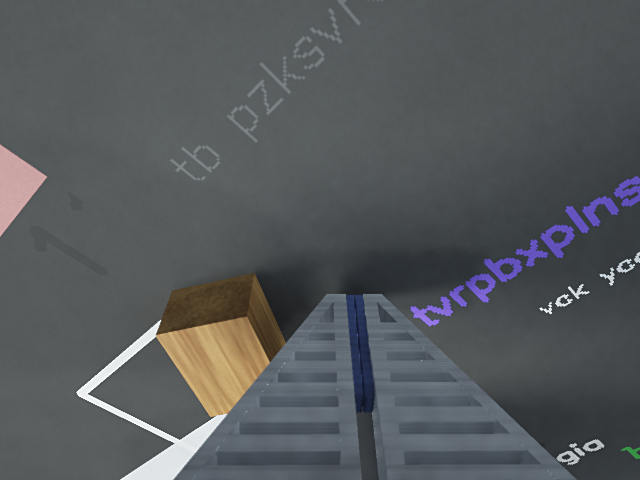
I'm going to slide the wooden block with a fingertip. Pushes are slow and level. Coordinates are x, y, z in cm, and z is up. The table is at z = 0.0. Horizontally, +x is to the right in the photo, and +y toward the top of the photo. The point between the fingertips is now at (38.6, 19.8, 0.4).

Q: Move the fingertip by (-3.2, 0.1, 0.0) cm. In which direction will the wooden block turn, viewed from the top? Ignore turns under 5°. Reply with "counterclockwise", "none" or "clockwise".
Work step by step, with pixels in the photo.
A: The push goes from (353, 302) to (231, 299).
In the photo, it goes mostly left.
The center of mass is at (231, 347). Projected to the push's height, it's at (233, 337).
The push's line passes above the center of mass.
Pushing left, above the center of mass, turns it counterclockwise.
Answer: counterclockwise
